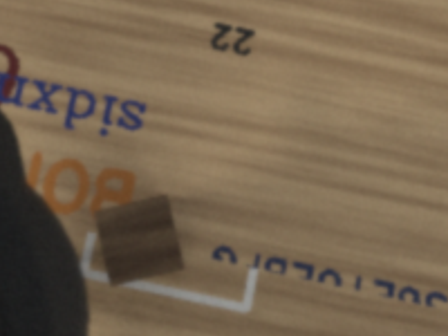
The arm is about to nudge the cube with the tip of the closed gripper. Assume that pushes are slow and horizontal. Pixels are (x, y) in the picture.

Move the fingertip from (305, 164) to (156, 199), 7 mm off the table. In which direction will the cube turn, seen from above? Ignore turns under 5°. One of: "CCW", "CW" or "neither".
CCW

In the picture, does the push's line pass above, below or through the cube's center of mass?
Above it

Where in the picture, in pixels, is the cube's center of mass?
(138, 240)

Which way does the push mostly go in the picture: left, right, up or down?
left
